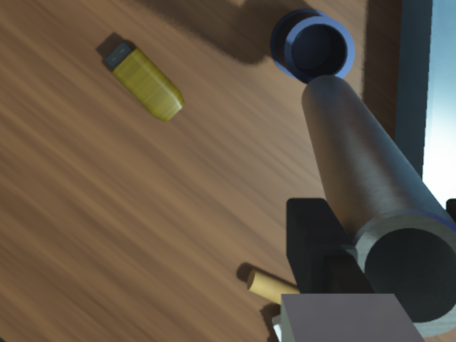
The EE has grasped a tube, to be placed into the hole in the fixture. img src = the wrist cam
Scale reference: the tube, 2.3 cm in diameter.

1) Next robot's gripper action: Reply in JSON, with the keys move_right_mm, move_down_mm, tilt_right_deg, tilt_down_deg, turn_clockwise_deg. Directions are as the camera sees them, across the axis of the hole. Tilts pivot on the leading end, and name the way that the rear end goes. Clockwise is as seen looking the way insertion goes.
{"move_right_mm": 0.1, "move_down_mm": -19.2, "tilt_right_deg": 9, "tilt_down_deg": 0, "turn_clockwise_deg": 0}
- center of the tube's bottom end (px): [328, 101]
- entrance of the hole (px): [319, 51]
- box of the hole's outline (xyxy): [292, 24, 346, 78]
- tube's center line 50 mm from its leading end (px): [345, 135]
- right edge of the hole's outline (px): [346, 51]
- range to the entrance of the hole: 25.4 cm
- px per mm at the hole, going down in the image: 2.2
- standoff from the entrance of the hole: 16.1 mm
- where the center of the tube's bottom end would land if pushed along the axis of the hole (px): [319, 93]
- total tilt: 8.9°
